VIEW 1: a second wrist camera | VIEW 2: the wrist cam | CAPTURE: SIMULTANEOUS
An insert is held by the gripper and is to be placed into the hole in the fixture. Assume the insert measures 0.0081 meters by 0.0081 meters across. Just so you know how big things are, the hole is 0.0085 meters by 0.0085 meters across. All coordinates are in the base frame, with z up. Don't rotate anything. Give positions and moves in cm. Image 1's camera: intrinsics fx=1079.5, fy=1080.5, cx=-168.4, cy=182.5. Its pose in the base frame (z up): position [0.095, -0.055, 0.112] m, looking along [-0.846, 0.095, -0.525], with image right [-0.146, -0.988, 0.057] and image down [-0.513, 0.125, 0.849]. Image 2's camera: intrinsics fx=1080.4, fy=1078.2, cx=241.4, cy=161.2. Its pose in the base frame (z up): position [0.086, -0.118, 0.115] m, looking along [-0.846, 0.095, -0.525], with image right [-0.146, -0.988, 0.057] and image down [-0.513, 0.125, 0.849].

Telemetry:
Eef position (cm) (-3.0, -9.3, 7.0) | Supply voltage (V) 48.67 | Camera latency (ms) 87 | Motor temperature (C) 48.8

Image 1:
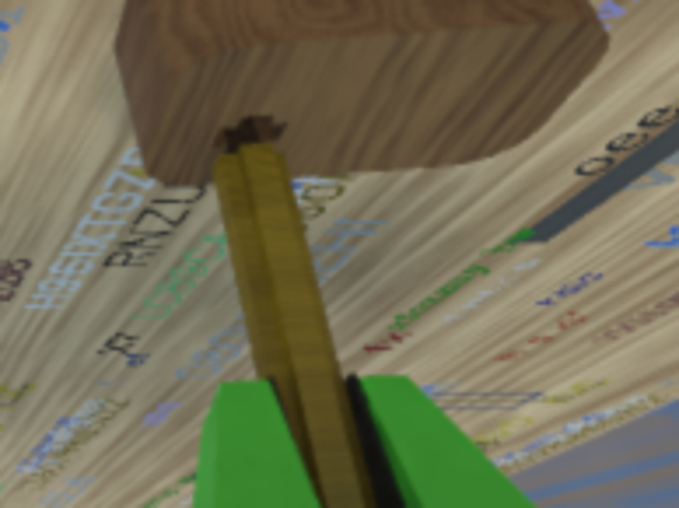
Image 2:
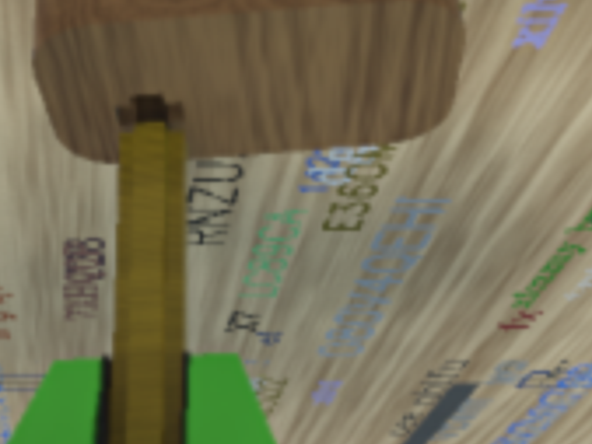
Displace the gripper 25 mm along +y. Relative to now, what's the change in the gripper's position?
(0.0, 2.5, 0.0)

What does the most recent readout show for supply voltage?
48.67 V

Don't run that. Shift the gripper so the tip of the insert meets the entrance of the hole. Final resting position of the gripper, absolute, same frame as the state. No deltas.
(-2.7, -9.3, 6.8)
